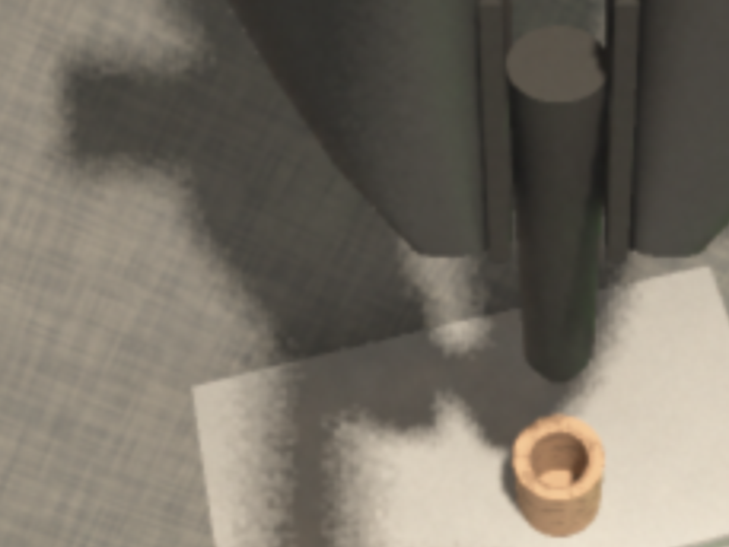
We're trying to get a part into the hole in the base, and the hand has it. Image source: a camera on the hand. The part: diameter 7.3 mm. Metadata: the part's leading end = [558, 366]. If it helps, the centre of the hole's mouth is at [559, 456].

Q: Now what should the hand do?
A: It's lined up and straight, so guide it straight in.
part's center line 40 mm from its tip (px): [558, 133]
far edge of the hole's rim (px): [559, 429]
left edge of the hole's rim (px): [529, 456]
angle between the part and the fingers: 20 degrees
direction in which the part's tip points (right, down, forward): [0.01, 0.39, 0.92]
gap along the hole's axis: 25.6 mm
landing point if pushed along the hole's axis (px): [558, 456]
